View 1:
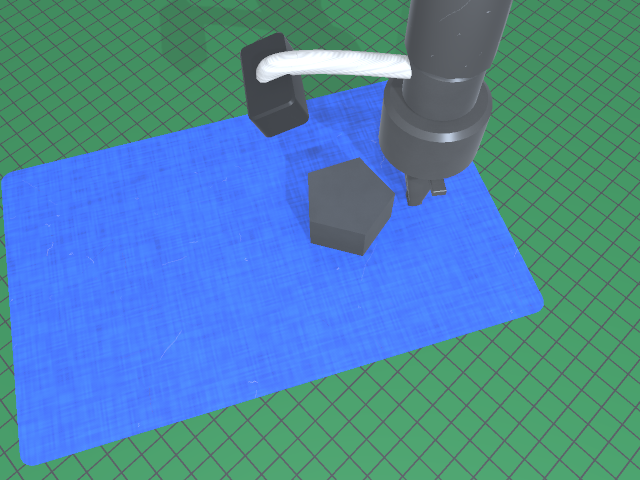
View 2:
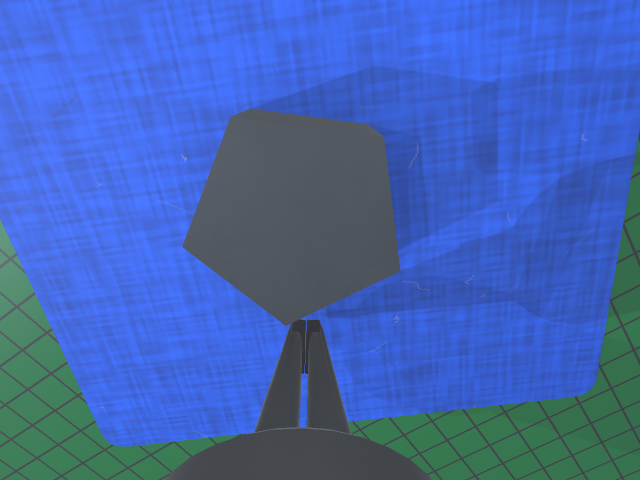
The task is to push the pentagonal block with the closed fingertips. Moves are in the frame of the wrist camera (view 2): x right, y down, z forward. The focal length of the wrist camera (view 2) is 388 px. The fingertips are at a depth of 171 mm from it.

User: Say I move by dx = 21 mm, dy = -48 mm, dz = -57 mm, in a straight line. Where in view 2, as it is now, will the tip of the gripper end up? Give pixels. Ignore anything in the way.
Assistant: (369, 214)

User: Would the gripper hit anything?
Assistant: Yes

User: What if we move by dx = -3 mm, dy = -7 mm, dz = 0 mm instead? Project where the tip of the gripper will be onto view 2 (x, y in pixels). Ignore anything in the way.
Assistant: (300, 315)

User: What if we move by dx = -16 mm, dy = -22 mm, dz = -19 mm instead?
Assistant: (264, 285)
